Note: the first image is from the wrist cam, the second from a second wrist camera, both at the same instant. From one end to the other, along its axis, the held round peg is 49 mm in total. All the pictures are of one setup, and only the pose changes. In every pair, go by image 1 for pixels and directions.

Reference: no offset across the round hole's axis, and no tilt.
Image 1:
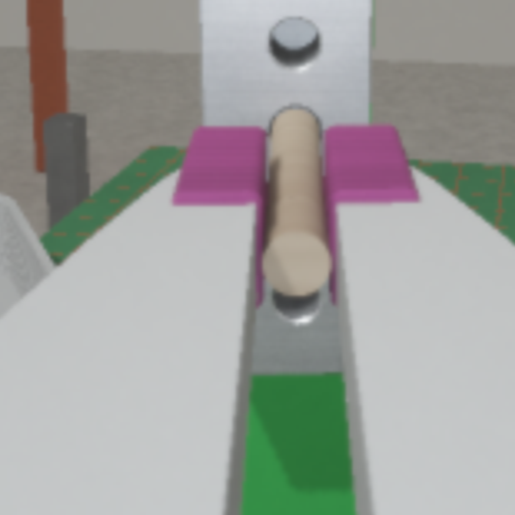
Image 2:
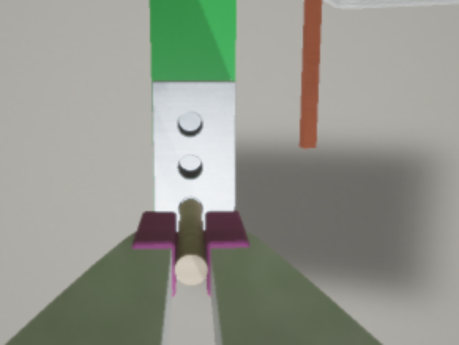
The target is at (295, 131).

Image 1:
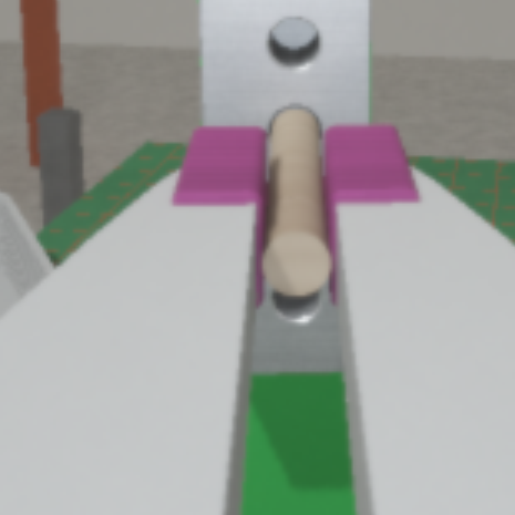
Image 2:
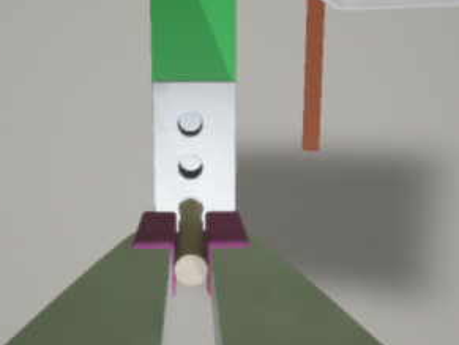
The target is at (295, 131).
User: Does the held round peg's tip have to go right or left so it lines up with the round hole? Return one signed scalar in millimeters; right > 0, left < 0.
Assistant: 0.0
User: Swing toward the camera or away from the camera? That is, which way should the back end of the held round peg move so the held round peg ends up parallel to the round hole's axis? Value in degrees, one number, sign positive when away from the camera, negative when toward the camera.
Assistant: 0
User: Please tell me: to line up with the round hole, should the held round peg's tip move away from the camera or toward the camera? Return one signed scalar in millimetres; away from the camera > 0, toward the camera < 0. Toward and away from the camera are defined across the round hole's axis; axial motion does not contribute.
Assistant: 0.0
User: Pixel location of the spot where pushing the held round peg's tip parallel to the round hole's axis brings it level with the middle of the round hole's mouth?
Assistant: (295, 131)

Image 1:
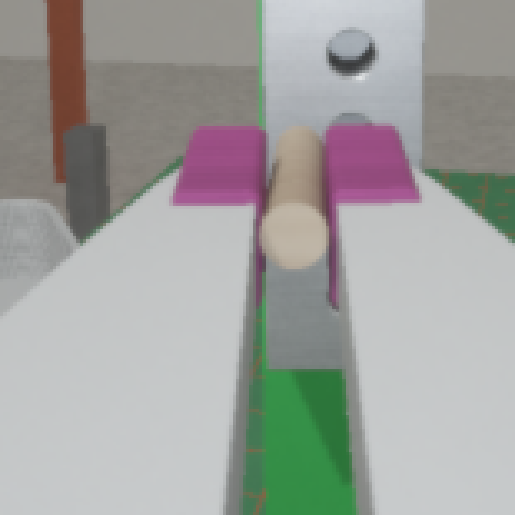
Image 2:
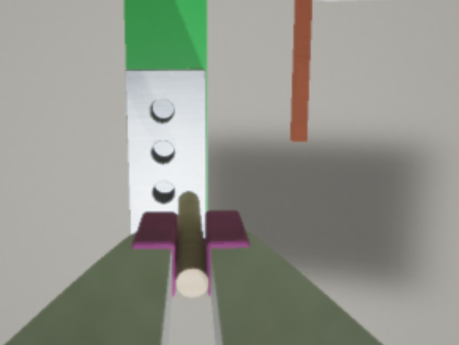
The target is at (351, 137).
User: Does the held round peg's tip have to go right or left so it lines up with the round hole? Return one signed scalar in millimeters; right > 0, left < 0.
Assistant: 7.7
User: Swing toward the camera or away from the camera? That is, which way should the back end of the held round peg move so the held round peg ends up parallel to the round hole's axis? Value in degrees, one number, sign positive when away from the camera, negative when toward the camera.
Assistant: 6
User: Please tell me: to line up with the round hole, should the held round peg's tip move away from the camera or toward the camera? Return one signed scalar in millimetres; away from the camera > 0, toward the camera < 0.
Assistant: 1.1
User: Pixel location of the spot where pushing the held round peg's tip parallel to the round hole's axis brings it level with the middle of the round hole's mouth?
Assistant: (300, 133)
